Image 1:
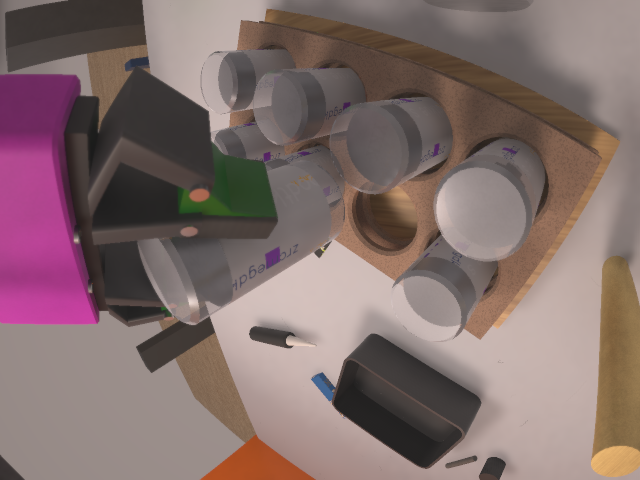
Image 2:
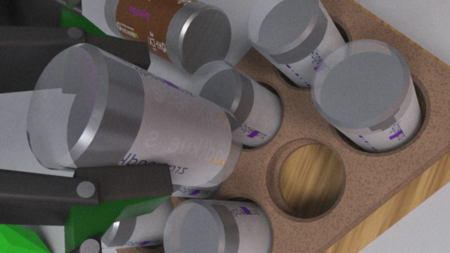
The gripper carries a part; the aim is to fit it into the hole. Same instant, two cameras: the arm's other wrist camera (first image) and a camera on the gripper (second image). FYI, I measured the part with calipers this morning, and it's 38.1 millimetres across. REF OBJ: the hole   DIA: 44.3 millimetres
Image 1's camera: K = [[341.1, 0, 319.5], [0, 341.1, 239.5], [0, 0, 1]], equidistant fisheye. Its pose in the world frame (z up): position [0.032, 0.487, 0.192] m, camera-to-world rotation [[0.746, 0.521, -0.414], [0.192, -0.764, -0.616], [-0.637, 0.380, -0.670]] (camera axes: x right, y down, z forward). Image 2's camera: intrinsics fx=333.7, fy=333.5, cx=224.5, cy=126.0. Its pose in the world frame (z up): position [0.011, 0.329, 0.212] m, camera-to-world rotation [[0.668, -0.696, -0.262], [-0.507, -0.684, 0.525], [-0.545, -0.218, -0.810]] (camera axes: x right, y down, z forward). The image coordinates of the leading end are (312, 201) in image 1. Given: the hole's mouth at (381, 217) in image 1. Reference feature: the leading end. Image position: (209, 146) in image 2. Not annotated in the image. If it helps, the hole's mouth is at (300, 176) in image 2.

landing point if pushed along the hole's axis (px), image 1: (374, 173)

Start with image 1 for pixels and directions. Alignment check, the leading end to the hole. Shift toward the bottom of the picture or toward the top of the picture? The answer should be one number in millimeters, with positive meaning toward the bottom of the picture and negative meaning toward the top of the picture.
23.8

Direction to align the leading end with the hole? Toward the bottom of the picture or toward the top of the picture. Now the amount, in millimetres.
23.8 mm down
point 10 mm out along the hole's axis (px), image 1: (372, 223)

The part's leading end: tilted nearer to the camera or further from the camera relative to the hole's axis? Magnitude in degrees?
0°
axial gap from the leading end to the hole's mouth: 52.4 mm

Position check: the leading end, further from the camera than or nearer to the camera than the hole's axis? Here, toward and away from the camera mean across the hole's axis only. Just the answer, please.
nearer

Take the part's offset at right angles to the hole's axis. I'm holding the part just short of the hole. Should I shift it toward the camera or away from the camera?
I should shift it away from the camera.
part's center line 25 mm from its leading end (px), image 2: (173, 136)
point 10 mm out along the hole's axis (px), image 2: (293, 175)
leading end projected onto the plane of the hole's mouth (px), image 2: (260, 161)
